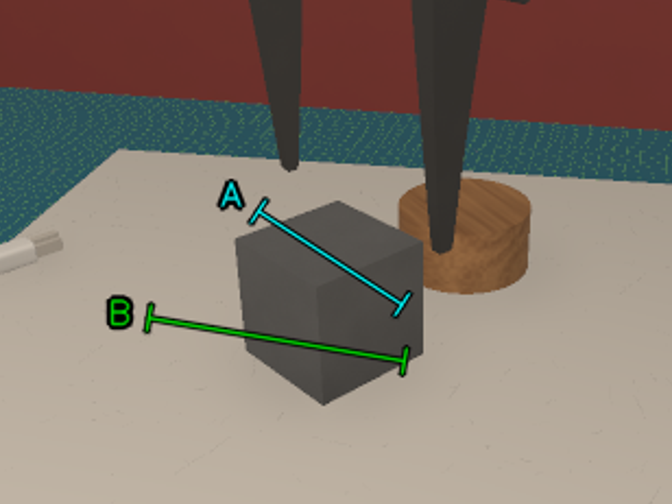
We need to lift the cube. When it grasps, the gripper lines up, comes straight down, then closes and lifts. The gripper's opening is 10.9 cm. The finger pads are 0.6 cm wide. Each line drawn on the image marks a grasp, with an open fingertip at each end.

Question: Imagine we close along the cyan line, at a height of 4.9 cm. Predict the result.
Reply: It's held firmly, and lifts cleanly.
